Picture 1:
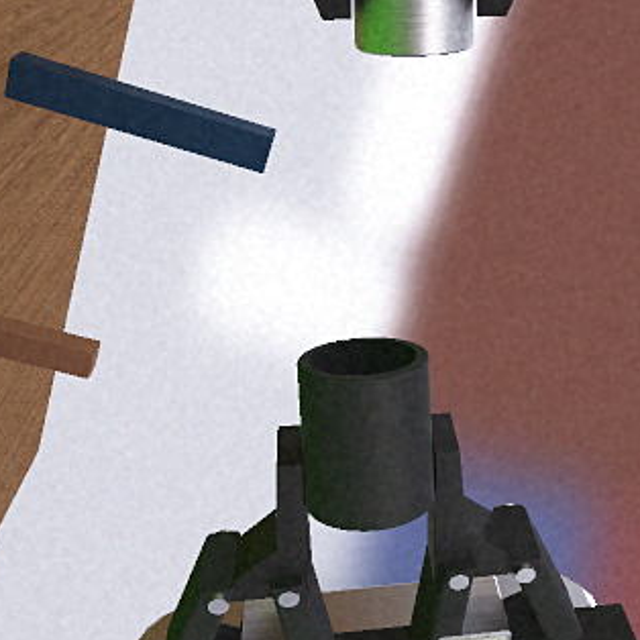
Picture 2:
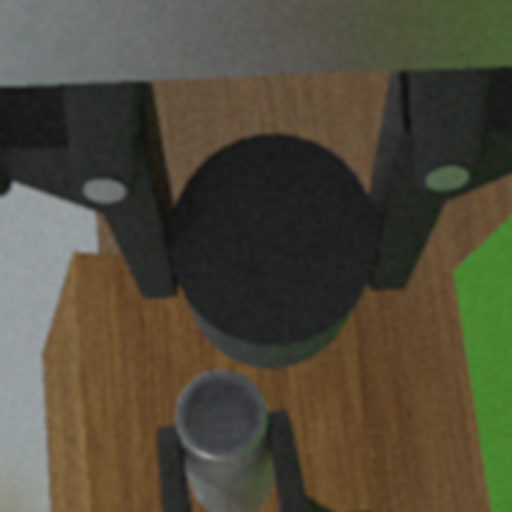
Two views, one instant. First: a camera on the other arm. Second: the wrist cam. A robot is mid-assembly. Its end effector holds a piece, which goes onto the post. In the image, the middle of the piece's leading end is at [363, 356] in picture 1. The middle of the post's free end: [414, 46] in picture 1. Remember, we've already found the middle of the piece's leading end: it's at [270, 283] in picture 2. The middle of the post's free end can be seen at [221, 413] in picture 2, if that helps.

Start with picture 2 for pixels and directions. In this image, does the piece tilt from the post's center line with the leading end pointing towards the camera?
No

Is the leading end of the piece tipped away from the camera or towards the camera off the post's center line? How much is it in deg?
Away, 12°

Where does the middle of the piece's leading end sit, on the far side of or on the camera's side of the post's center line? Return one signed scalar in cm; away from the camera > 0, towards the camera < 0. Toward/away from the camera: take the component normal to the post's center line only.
+0.3

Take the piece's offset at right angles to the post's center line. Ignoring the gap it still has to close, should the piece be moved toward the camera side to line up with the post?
Yes
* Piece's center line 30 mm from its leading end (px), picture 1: [369, 492]
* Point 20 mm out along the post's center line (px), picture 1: [415, 154]
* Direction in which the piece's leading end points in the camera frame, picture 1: [-0.04, -0.99, -0.14]
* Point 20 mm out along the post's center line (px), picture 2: [216, 387]
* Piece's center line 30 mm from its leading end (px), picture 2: [273, 242]
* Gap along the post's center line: 6.4 cm
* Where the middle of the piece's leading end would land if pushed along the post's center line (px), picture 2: [269, 397]
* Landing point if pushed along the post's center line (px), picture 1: [350, 45]

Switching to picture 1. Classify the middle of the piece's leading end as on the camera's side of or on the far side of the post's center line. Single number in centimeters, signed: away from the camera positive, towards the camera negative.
+0.3

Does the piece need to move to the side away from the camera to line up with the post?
No
